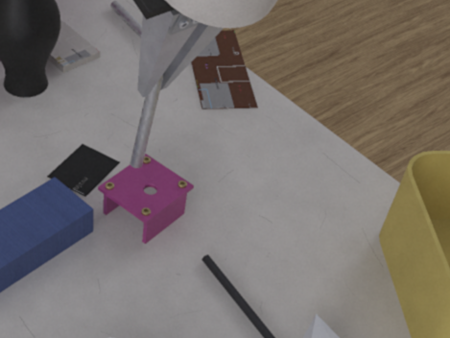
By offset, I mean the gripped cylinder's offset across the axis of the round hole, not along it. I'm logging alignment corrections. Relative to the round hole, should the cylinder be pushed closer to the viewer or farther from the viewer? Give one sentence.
It should be pushed closer to the viewer.

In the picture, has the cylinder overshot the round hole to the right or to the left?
It has overshot to the left.

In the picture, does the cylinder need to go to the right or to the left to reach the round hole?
It needs to go to the right.

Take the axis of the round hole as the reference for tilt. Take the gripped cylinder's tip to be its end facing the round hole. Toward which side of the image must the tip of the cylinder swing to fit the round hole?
Right

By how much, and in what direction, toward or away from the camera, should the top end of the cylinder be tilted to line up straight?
7° toward the camera

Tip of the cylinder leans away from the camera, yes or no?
No
